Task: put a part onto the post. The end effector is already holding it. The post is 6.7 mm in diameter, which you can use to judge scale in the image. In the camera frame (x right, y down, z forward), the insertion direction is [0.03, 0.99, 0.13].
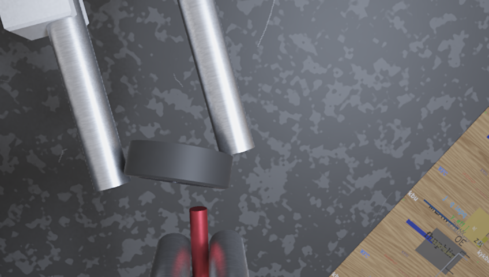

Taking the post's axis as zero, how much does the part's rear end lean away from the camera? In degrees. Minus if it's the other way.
15
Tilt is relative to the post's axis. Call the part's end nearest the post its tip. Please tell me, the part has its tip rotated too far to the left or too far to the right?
Too far to the left.
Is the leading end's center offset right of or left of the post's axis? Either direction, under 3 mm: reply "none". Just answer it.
Left
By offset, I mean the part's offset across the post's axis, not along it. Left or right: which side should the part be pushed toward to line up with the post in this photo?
right
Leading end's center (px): [177, 182]
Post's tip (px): [198, 208]
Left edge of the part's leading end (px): [124, 175]
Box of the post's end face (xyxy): [189, 206, 207, 211]
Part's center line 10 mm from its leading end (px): [181, 155]
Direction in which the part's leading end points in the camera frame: [-0.13, 0.98, -0.15]
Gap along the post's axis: 10.2 mm
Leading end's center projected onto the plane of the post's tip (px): [178, 209]
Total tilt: 19°
